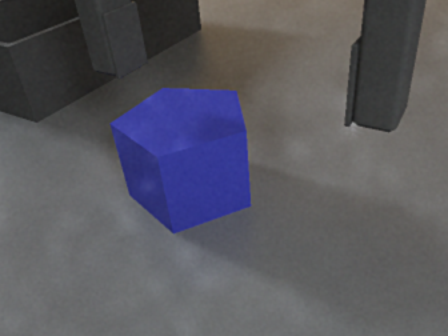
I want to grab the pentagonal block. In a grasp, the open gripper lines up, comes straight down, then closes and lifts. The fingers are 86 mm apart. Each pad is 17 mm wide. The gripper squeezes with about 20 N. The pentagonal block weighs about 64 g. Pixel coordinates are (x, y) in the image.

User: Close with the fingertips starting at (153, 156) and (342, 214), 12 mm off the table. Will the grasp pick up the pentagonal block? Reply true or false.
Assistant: false
